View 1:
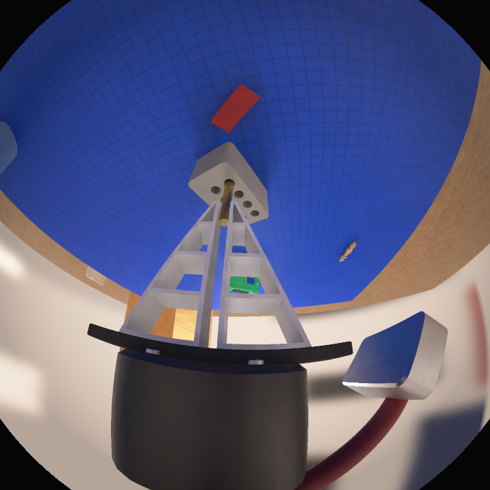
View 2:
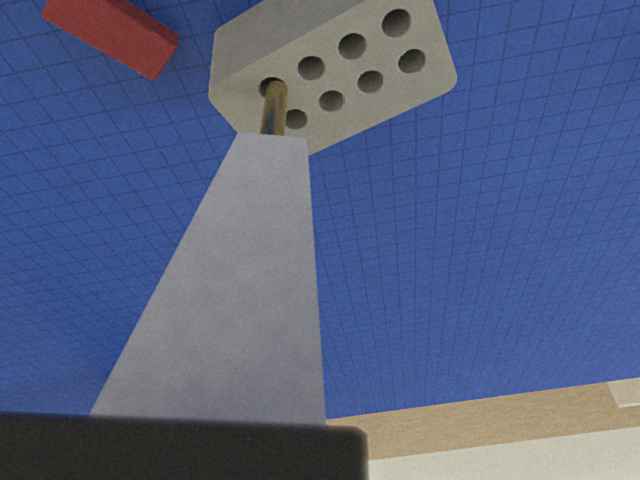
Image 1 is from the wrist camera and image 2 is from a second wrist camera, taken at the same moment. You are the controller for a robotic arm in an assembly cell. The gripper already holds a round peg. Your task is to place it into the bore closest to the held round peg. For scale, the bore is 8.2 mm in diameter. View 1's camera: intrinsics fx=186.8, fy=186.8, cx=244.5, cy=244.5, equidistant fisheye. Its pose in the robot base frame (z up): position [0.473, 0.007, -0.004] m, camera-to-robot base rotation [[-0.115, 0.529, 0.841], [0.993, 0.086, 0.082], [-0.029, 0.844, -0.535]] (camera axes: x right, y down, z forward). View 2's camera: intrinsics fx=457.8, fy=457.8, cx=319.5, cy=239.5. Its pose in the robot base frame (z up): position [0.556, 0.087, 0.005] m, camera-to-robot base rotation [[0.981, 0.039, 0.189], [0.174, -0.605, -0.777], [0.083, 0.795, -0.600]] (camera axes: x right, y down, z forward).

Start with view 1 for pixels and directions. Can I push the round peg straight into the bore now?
Not yet. Tilt the round peg's tail end 6° away from the viewer, pivoting on its tip. Move the round peg 0.0015 m toward the viewer. Then push it straight in.
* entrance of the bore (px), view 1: (229, 183)
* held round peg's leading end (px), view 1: (229, 185)
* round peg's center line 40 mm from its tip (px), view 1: (224, 220)
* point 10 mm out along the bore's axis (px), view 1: (228, 191)
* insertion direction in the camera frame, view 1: [0.03, -0.84, 0.54]
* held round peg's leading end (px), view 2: (277, 90)
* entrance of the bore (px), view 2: (272, 89)
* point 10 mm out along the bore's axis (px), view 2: (273, 109)
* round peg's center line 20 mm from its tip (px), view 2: (272, 132)
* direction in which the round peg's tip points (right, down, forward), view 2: [0.02, -0.79, 0.62]
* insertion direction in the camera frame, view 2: [-0.08, -0.80, 0.60]
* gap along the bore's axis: 0.0005 m
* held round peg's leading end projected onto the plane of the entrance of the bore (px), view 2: (277, 89)
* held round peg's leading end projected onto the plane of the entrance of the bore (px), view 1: (229, 184)
